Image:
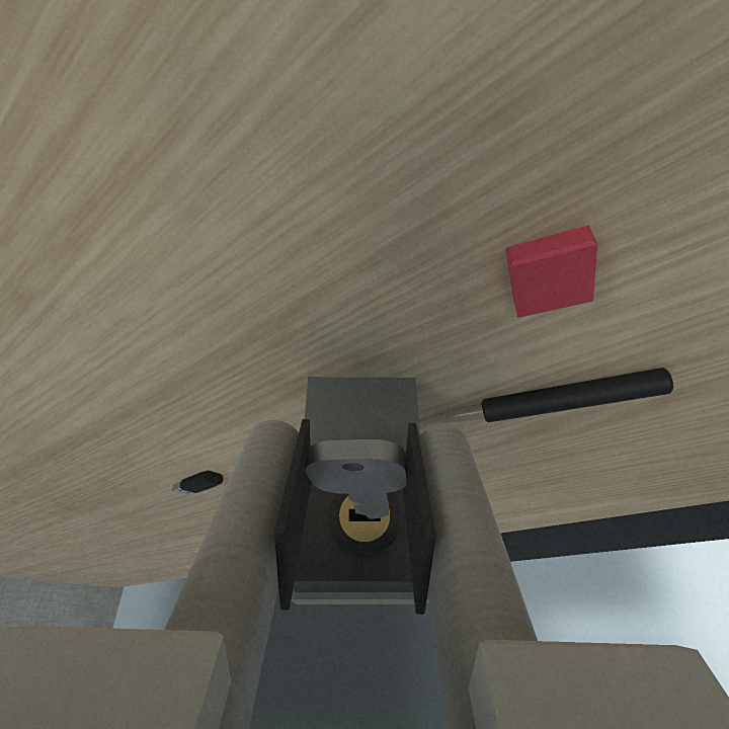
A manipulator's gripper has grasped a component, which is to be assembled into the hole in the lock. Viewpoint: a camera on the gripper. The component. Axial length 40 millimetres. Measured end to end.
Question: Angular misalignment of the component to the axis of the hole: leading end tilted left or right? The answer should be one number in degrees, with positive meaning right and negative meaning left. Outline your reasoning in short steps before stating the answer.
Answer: Leading end at (373, 513)
30 mm back along its center line: (357, 469)
If it were straight, that would be at (378, 473)
The difference has a component of 20.2 px left
At about 5.15 px/mm, that's 20.2 / 5.15 = 3.9 mm
Its rear end leans asin(3.9 / 30) = 7° that way, so its leading end points right
Final answer: 7
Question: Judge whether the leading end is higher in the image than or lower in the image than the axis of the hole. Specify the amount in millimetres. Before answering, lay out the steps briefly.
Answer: Leading end at (373, 513), hole at (364, 515)
Gap along the axis ≈ 11.7 mm
Pushed straight in, it lands at (372, 524)
Its miss has a component of 9.2 px down in the image
Scale that way ≈ 3.75 px/mm
Offset = 9.2 / 3.75 = 2.5 mm
Final answer: lower, 2.5 mm
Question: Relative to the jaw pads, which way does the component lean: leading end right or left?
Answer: right
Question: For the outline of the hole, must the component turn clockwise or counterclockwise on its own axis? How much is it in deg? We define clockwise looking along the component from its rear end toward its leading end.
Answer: counterclockwise, 1°
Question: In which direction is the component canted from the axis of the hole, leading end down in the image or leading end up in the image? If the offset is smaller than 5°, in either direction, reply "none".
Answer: none
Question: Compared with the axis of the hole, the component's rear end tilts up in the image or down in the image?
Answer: up
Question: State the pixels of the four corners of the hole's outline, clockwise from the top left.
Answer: (348, 508), (380, 508), (380, 521), (348, 521)
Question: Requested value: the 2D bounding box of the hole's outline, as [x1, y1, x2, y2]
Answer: [348, 508, 380, 521]
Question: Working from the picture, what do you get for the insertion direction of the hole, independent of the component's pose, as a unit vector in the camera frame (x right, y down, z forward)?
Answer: [-0.01, 0.55, 0.84]
